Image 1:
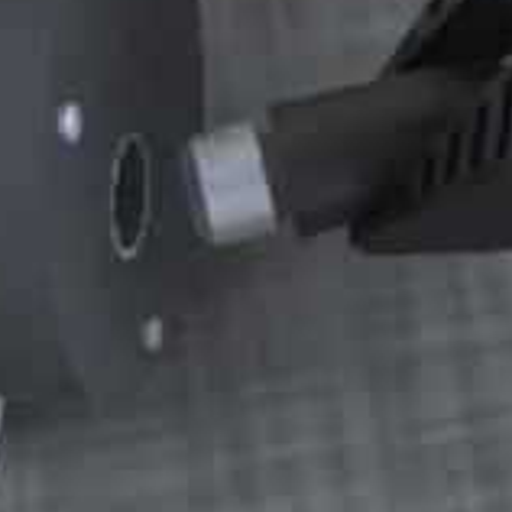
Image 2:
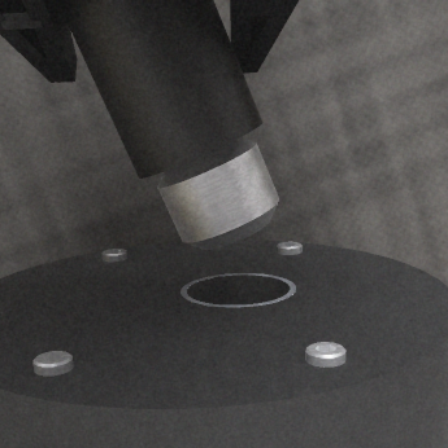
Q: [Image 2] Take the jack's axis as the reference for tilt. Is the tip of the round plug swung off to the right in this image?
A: Yes.
